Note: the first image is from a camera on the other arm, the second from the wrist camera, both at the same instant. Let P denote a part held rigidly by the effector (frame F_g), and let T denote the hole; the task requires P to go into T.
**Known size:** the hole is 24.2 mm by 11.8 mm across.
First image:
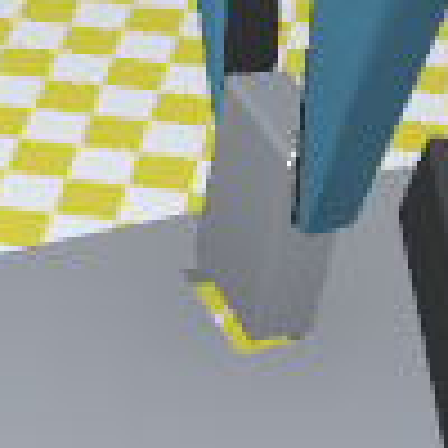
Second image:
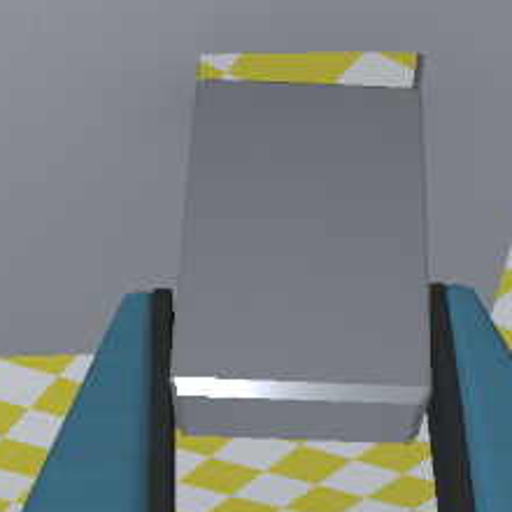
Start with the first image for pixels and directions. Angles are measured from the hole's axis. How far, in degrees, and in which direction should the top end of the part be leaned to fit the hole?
6° to the left
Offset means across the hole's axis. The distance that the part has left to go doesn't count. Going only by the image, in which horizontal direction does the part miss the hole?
Rightward
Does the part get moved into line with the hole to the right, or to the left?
left
